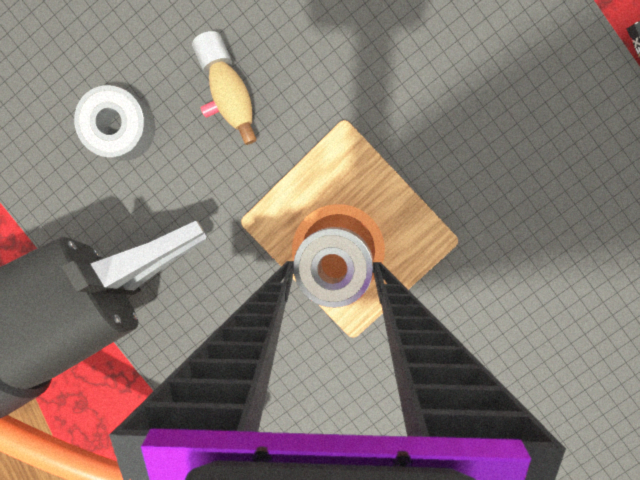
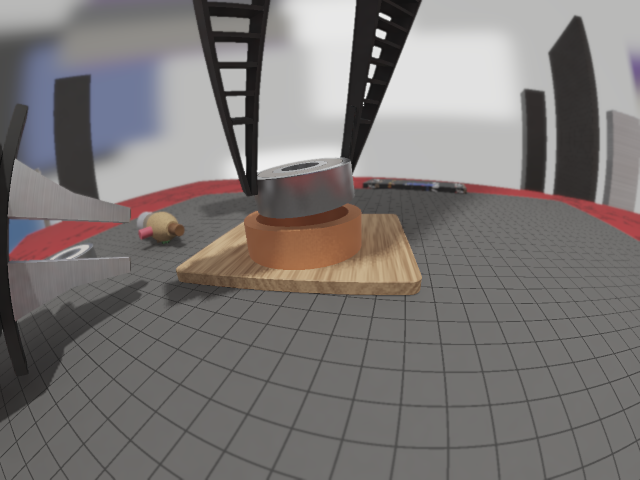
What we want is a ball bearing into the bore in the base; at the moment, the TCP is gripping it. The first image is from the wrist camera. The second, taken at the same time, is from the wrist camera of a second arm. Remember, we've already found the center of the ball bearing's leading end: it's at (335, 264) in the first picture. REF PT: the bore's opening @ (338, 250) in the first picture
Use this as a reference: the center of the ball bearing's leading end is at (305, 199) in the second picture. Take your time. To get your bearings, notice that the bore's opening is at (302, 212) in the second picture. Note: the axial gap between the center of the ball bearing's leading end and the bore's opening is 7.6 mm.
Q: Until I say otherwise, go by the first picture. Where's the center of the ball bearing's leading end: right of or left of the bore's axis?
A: Left
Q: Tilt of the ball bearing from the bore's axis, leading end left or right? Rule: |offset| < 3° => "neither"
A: Right
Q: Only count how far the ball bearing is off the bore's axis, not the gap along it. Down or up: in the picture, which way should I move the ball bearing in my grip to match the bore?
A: up
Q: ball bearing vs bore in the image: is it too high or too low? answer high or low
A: low
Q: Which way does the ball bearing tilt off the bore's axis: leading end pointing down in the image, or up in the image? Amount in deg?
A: Up, 1.2°
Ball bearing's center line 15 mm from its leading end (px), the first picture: (332, 268)
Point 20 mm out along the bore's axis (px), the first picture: (338, 254)
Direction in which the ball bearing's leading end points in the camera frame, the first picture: [0.15, -0.10, 0.98]
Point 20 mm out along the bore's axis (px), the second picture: (298, 172)
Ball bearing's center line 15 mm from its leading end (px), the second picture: (300, 167)
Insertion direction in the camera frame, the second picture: [0.06, 0.94, 0.34]
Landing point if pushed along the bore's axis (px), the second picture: (307, 216)
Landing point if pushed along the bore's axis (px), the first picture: (335, 262)
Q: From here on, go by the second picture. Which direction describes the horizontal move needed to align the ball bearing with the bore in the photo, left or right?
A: Left
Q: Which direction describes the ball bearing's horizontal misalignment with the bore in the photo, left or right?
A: Right
